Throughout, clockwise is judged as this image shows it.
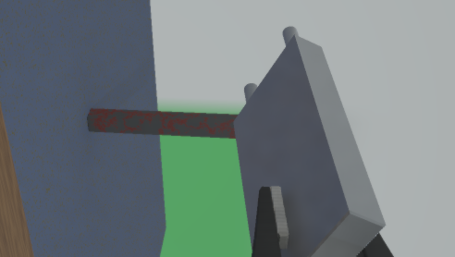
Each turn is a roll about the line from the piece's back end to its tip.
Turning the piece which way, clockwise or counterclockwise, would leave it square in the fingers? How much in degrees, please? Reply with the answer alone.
Counterclockwise, 27 degrees
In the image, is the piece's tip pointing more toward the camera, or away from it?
Away
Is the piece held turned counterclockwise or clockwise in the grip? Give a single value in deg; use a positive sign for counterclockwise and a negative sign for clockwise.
-27
